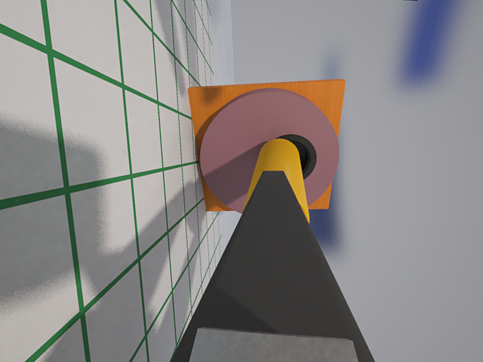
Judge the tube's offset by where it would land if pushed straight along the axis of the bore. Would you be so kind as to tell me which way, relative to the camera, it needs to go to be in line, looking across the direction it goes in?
Away from the camera
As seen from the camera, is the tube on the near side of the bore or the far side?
near
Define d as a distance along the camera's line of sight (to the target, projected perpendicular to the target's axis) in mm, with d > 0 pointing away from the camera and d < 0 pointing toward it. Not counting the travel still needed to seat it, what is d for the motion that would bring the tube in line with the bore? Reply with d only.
11.1
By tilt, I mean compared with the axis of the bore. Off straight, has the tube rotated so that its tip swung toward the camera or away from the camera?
Away from the camera
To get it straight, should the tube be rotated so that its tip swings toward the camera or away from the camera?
Toward the camera
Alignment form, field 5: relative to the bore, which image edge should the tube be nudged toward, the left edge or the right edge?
Right edge
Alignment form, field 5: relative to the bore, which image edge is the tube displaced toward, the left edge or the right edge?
Left edge
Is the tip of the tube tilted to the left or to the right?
The tip is tilted to the right.
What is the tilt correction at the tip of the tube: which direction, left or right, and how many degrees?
Left, 5°
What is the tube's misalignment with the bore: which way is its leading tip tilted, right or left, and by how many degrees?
Right, 5 degrees
